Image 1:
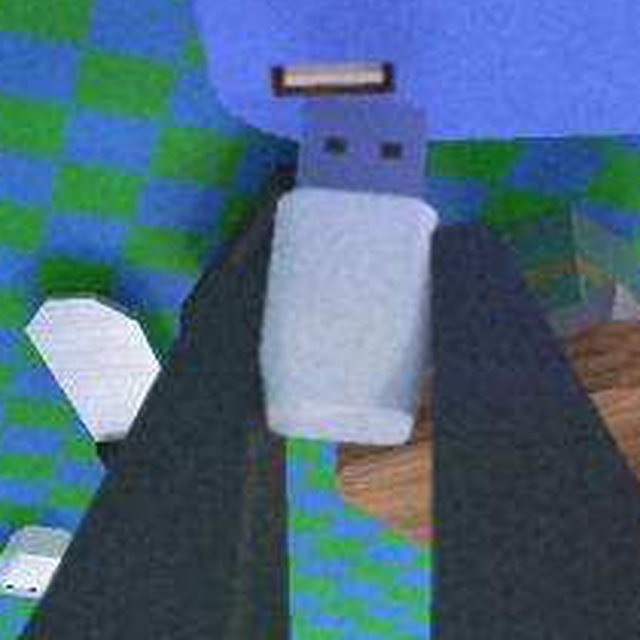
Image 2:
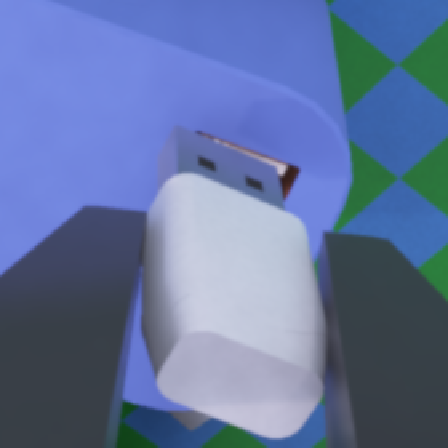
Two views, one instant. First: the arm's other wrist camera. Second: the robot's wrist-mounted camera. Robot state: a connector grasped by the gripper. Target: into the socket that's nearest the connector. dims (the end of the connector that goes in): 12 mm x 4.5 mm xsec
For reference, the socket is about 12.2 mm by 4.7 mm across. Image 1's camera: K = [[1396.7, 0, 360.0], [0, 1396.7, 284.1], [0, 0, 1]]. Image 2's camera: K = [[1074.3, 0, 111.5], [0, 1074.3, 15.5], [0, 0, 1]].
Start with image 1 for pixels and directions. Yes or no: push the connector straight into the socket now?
No. Tilt the connector's back end 4 deg right and 2 deg toward the camera, pivoting on its tip. Turn it 6 deg counterclockwise, as seen from its back end. Move the connector 3.2 mm left and 1.3 mm toward the camera. Then guide it straight in.
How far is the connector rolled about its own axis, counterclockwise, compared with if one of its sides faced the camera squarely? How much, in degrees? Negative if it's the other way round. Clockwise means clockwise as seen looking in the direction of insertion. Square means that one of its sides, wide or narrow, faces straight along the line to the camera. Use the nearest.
-1
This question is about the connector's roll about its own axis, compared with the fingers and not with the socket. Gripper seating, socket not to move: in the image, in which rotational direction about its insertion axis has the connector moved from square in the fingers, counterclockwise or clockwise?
Clockwise
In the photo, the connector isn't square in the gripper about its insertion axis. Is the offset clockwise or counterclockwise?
Clockwise
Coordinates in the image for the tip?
[365, 114]
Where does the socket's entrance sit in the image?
[332, 79]
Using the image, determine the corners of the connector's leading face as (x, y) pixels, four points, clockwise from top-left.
[305, 94], [429, 105], [424, 133], [303, 122]
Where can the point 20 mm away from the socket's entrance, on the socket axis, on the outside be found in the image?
[332, 249]
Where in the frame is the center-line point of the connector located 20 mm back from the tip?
[350, 291]
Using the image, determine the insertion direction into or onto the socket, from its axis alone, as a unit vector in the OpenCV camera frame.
[-0.01, -0.85, 0.53]
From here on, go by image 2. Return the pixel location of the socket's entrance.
[240, 166]
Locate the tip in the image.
[217, 161]
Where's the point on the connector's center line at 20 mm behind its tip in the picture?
[229, 279]
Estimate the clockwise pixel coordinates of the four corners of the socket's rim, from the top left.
[195, 129], [301, 168], [284, 202], [180, 164]
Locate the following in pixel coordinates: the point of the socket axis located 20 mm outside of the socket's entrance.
[237, 281]
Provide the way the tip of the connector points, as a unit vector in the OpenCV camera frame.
[0.04, -0.40, 0.92]
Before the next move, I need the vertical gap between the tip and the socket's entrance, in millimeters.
3.2
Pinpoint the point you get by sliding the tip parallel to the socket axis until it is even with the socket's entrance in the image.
[218, 145]
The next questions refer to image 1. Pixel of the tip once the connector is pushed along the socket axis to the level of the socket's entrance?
[365, 88]
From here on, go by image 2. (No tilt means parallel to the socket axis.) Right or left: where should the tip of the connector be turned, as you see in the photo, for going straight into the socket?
right
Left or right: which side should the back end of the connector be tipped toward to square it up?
Left
